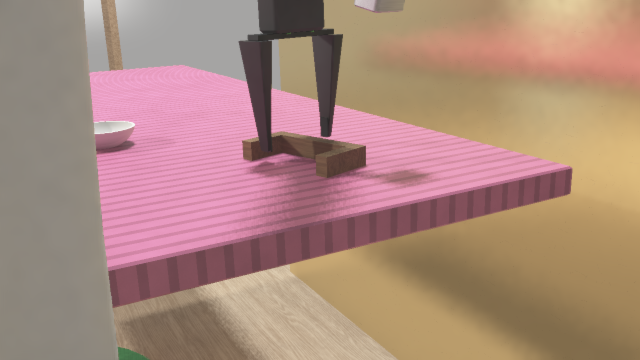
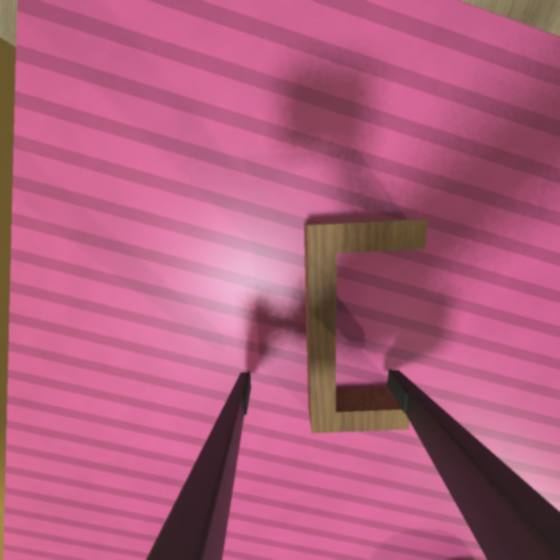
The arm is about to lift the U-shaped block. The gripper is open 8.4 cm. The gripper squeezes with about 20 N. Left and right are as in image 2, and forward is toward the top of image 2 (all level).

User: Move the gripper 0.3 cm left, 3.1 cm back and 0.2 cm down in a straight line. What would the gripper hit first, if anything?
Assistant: The U-shaped block
